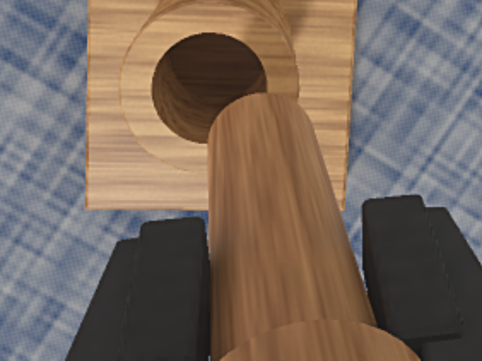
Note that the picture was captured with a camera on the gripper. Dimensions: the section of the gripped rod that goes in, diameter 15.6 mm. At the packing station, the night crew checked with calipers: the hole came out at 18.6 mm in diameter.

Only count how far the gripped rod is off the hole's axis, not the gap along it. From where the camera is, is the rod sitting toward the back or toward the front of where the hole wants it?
back
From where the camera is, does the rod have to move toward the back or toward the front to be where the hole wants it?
front
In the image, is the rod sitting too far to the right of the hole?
Yes
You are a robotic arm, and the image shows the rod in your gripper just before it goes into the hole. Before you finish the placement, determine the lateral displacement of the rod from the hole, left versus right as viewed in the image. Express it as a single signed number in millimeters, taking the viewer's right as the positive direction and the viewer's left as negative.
+8.7 mm
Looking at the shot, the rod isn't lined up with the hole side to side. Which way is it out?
Right
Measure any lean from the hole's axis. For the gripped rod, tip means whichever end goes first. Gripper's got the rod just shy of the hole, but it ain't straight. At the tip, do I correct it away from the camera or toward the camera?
Away
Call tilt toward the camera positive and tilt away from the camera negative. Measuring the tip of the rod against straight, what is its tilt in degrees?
+5.6°
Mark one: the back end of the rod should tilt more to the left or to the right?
left
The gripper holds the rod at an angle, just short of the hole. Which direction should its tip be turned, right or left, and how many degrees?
Right, 4.9 degrees
